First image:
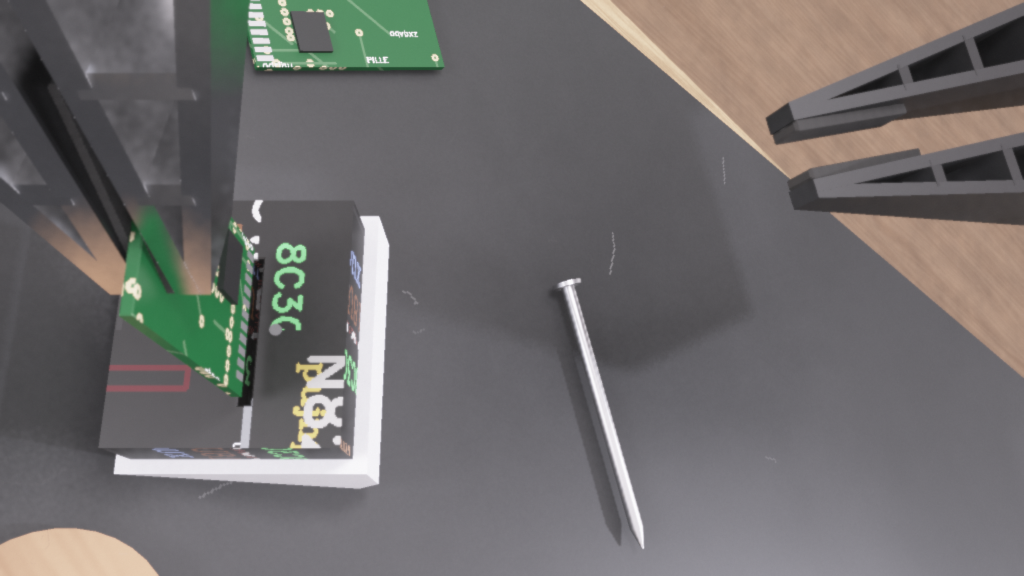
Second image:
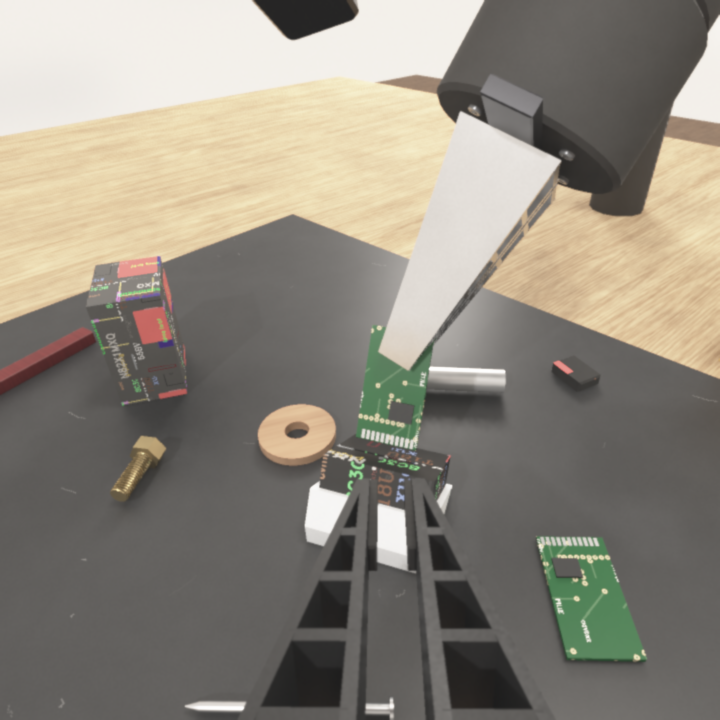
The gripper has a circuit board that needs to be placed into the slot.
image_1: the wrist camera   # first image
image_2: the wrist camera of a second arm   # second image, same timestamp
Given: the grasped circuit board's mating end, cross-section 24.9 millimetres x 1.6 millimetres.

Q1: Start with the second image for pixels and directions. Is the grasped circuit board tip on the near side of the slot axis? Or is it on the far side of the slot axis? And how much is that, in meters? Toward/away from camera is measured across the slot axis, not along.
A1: 0.000 m
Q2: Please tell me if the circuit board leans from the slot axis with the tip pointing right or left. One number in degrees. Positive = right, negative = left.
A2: 0
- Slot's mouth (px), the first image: (250, 330)
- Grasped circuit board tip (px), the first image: (243, 321)
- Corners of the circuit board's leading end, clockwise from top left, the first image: (245, 249), (255, 249), (241, 397), (231, 397)
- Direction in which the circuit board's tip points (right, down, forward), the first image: [-0.01, 0.31, 0.95]
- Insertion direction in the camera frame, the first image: [0.00, 0.31, 0.95]
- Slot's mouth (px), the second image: (383, 456)
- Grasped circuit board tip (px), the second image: (385, 443)
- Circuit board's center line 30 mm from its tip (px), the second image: (397, 369)
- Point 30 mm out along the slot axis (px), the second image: (395, 382)
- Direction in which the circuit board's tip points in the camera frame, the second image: [-0.14, 0.98, 0.11]
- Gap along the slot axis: 0.005 m
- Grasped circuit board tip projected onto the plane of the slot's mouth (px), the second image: (383, 456)
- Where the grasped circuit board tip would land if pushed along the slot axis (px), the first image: (251, 330)
